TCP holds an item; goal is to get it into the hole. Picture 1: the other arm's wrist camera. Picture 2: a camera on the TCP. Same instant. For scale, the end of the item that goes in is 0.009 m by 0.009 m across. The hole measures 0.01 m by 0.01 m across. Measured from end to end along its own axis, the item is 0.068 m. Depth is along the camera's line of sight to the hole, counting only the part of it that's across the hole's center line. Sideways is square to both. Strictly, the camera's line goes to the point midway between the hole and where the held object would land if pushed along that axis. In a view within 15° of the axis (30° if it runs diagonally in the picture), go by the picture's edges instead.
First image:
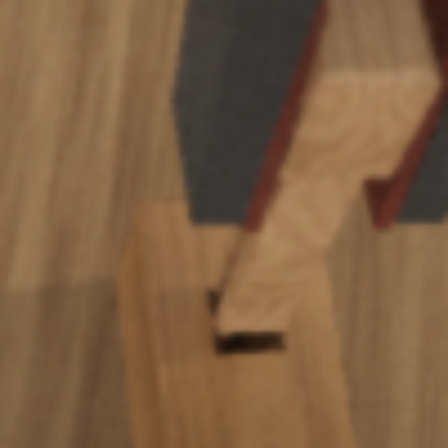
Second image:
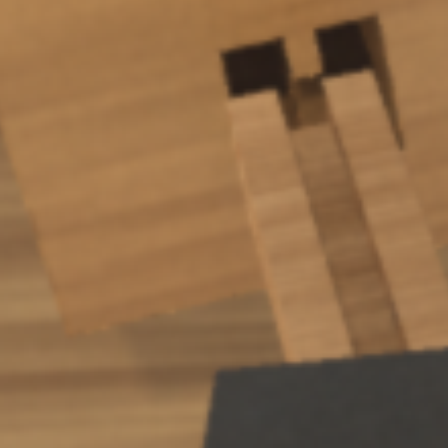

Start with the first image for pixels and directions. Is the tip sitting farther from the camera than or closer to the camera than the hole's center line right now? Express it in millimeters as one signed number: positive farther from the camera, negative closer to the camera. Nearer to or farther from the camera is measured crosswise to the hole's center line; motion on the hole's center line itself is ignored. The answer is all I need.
1

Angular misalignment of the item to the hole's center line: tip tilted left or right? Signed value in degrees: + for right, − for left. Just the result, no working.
1

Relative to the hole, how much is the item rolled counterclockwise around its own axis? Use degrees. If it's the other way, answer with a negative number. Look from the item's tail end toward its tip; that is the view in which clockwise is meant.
-2

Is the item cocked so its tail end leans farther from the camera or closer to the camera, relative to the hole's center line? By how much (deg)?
Closer, 1°
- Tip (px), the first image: (247, 301)
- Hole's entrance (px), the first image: (246, 319)
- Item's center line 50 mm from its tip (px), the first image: (331, 115)
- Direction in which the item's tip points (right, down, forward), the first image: [0.01, 0.54, 0.84]
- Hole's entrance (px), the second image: (314, 103)
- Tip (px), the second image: (309, 147)
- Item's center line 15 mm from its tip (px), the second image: (352, 287)
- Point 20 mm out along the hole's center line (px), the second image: (368, 279)
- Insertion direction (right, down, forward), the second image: [-0.19, -0.62, 0.76]
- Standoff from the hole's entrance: 4 mm
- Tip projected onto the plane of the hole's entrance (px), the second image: (300, 115)
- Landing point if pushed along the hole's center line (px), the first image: (241, 312)
